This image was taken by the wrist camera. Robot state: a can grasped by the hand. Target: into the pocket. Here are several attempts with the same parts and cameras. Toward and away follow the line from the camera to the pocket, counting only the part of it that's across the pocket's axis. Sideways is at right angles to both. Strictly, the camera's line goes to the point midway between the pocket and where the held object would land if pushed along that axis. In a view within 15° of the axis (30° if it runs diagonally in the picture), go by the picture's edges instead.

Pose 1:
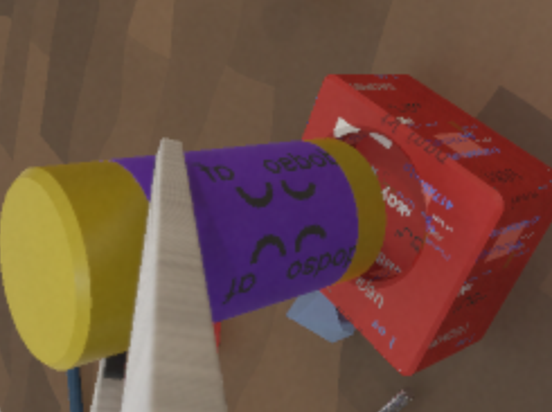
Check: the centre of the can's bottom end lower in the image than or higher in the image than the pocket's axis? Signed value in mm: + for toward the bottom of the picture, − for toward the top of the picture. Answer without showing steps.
-1.2
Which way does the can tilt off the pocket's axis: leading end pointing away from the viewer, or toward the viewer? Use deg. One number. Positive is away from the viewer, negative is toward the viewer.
0
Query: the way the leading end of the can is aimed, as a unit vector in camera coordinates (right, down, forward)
[0.72, -0.08, 0.68]

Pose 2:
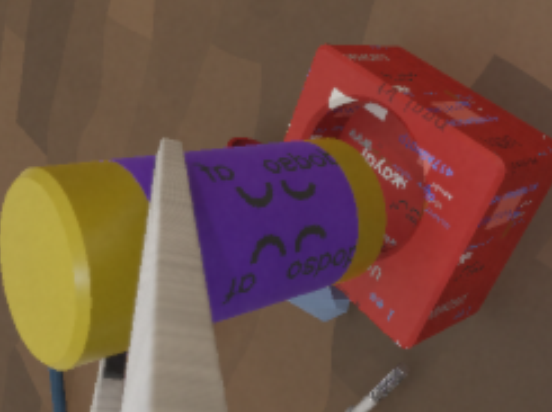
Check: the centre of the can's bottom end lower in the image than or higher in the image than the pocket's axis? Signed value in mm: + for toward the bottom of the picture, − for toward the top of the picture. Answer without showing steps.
7.4
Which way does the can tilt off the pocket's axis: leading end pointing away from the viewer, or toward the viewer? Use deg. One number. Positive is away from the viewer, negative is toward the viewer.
-2
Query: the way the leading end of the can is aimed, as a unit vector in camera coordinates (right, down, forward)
[0.72, -0.08, 0.68]

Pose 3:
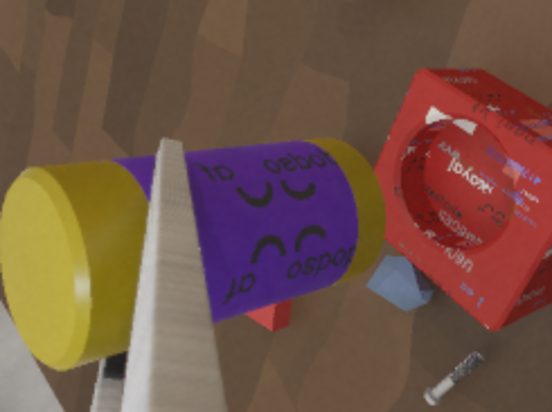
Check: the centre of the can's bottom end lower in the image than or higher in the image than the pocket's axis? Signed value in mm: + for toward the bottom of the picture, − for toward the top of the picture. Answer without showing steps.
0.0
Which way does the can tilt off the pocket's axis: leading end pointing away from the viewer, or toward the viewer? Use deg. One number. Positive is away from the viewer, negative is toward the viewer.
0
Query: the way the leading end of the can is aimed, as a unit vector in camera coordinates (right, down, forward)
[0.72, -0.08, 0.68]

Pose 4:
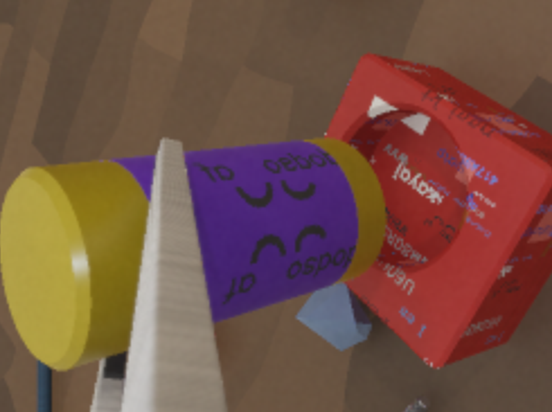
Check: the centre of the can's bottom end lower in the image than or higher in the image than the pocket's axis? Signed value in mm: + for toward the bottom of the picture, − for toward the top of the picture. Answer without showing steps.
5.5
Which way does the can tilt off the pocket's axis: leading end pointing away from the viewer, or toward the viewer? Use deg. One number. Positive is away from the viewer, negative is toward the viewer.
-3
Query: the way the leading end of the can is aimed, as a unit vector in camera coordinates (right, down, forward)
[0.72, -0.08, 0.68]

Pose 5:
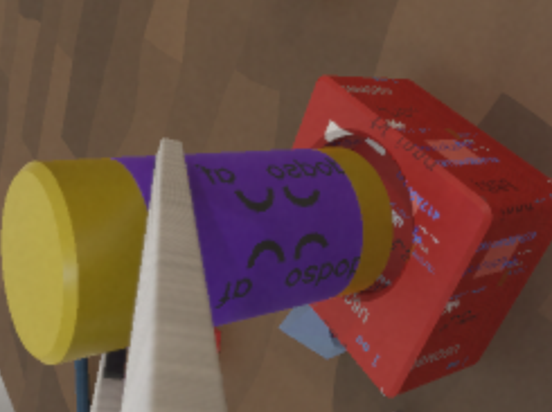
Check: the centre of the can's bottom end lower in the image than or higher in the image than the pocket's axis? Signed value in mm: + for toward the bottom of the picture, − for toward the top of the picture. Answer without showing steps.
1.1
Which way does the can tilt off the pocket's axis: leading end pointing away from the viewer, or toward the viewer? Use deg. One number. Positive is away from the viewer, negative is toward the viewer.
0
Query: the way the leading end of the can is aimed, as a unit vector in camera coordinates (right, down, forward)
[0.77, -0.04, 0.64]

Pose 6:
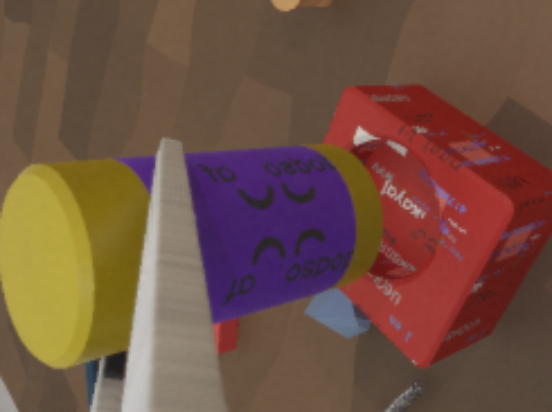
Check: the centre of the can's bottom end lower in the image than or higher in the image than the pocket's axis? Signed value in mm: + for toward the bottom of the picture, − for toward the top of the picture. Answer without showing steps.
-2.0
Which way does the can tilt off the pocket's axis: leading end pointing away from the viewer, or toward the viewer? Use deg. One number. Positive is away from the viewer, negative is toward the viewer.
2
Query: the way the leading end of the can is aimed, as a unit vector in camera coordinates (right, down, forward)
[0.71, -0.05, 0.70]

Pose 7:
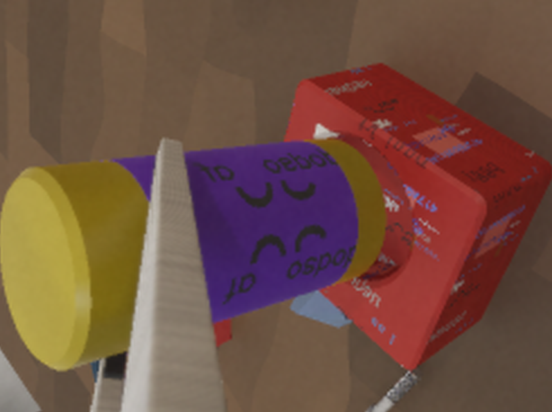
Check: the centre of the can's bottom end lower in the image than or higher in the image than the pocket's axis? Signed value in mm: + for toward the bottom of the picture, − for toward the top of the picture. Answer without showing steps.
-2.2
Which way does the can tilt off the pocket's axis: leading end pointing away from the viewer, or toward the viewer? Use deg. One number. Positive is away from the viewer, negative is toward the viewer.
3
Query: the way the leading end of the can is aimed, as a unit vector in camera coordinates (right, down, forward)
[0.72, -0.08, 0.68]

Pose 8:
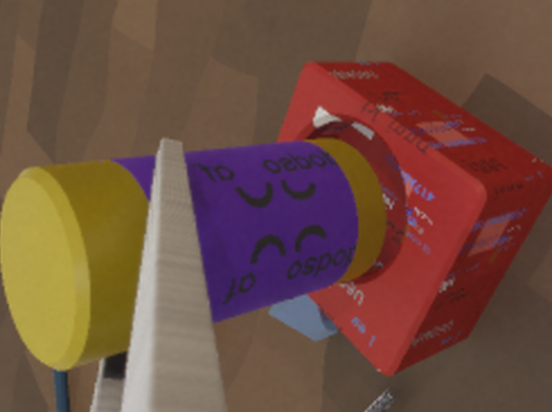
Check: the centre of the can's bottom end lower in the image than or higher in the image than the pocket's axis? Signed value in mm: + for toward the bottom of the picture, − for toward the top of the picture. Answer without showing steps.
2.4
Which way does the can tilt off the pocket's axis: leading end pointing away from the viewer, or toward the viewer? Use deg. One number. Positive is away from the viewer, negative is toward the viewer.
0
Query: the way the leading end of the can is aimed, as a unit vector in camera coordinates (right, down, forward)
[0.73, -0.08, 0.68]
